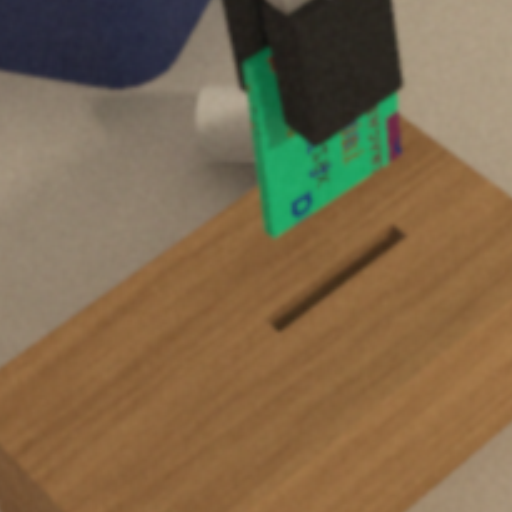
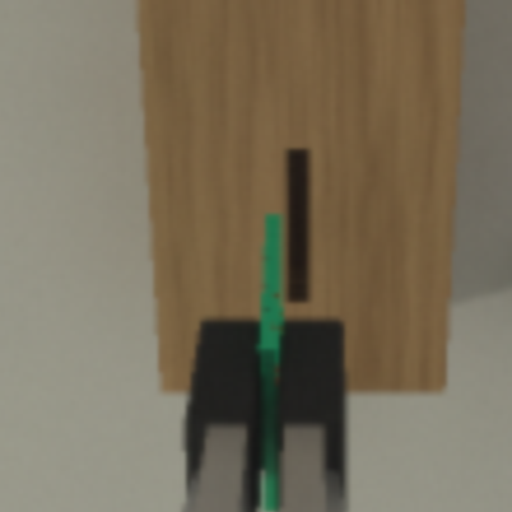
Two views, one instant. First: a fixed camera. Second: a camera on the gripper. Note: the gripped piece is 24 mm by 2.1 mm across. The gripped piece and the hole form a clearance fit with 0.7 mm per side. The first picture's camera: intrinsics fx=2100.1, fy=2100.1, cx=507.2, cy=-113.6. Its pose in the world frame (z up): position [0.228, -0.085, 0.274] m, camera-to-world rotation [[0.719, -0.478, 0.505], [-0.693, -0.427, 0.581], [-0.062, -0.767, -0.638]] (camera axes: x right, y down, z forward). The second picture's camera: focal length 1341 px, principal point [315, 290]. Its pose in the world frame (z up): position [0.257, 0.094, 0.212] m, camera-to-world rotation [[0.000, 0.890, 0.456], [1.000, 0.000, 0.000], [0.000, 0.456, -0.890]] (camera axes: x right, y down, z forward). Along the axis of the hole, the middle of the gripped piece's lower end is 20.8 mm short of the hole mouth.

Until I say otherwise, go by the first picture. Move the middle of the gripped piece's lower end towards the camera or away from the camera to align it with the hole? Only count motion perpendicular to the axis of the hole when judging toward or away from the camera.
Away
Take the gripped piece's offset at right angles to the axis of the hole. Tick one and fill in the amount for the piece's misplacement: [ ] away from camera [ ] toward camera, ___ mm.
Toward camera, 2.3 mm
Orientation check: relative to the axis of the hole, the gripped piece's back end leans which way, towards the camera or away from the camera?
Away
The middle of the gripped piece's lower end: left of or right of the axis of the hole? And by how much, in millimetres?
Right, 1.7 mm
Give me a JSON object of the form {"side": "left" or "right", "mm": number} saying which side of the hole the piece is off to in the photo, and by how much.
{"side": "right", "mm": 1.7}
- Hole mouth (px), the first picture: [337, 277]
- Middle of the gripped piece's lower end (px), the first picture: [334, 193]
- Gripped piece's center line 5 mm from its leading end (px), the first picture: [332, 168]
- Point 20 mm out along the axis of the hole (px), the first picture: [321, 187]
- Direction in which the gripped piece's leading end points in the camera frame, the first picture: [0.02, 0.80, 0.60]
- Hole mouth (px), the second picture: [297, 227]
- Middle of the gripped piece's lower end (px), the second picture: [274, 291]
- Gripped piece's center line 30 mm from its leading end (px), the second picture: [270, 423]
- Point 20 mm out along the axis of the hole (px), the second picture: [296, 287]
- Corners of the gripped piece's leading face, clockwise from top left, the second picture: [265, 213], [281, 213], [283, 364], [268, 364]
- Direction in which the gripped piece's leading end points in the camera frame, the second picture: [-0.01, -0.51, 0.86]
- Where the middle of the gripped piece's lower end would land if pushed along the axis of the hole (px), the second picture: [278, 228]
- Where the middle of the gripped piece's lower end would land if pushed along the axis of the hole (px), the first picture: [350, 286]
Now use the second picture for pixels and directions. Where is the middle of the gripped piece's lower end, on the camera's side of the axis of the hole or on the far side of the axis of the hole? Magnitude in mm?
Far side, 0.3 mm
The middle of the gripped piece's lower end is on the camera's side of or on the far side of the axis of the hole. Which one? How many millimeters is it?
Far side, 0.3 mm
